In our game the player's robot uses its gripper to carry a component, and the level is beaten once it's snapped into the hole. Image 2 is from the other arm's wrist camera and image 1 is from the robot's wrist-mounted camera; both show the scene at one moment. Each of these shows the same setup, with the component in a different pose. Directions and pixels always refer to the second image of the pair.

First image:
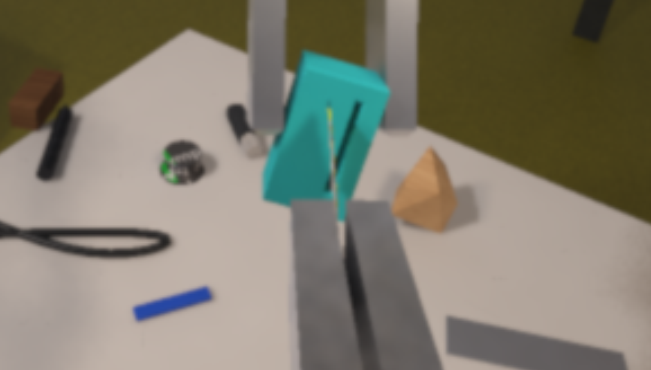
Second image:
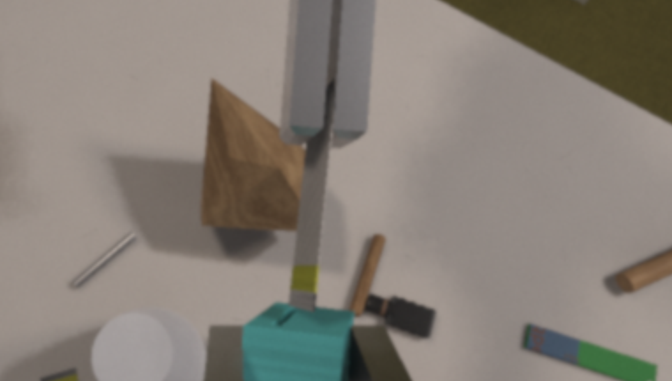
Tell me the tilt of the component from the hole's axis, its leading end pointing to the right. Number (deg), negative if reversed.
-2
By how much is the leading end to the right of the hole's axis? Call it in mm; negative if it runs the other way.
+3
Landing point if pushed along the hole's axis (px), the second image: (299, 318)

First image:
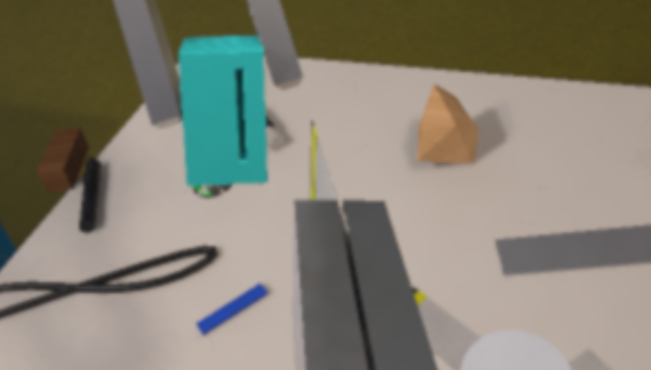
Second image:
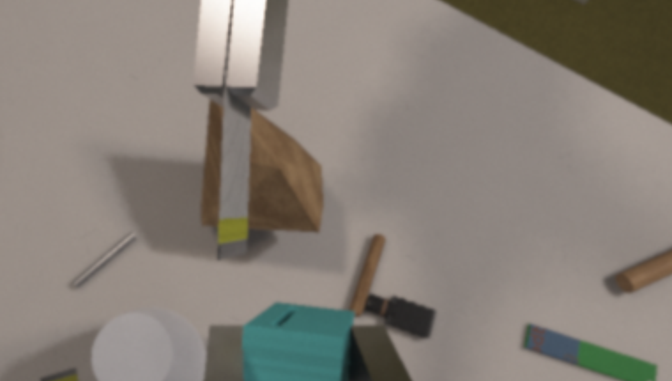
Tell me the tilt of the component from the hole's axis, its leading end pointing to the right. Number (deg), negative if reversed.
+2
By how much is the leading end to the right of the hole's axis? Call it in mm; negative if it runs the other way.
-14
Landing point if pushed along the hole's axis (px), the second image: (229, 302)

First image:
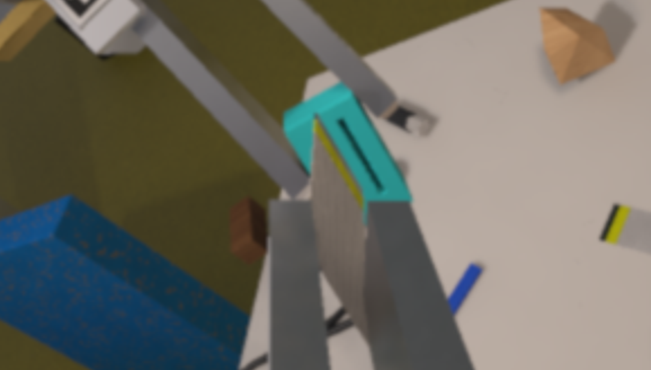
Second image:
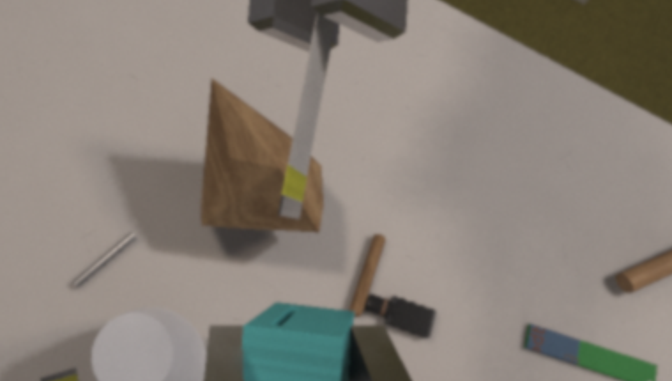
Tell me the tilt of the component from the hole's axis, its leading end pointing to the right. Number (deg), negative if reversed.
-7
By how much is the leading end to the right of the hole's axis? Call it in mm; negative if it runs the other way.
-1
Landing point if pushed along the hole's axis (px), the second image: (281, 327)
